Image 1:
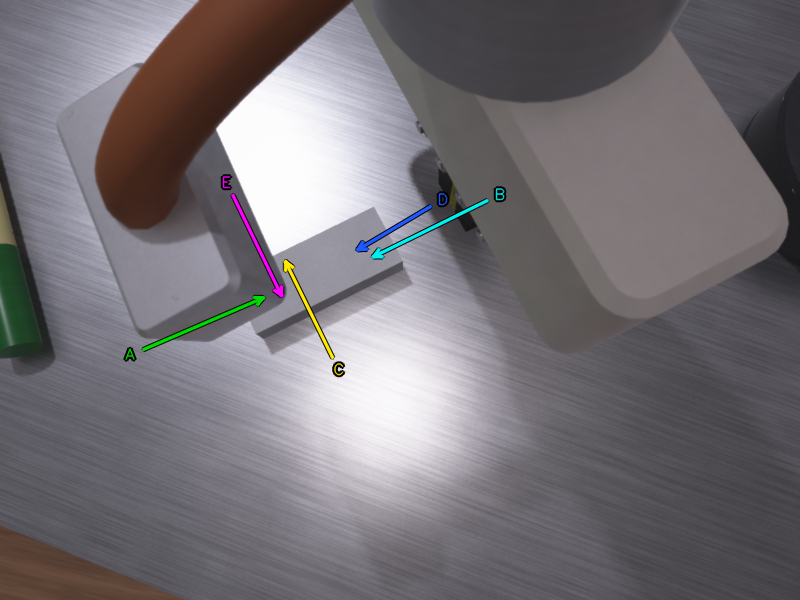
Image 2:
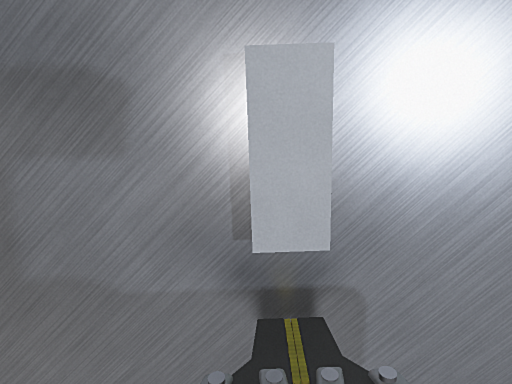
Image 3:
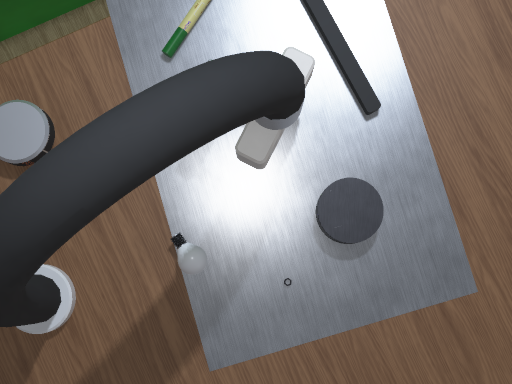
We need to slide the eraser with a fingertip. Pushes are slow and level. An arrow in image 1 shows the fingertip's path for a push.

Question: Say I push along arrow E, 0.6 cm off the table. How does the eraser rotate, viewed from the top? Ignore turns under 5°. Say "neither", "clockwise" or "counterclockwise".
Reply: counterclockwise
